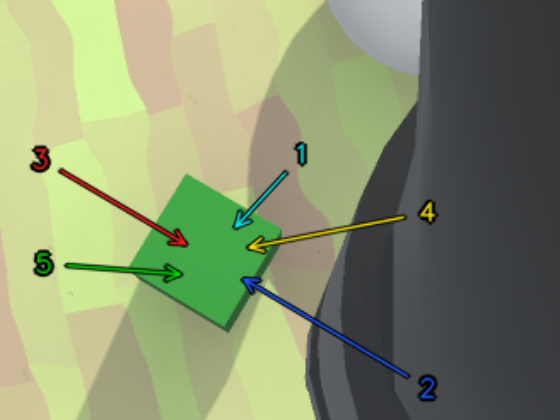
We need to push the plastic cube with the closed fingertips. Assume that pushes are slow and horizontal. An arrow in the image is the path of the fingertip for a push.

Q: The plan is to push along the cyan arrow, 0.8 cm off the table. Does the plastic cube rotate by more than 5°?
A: No
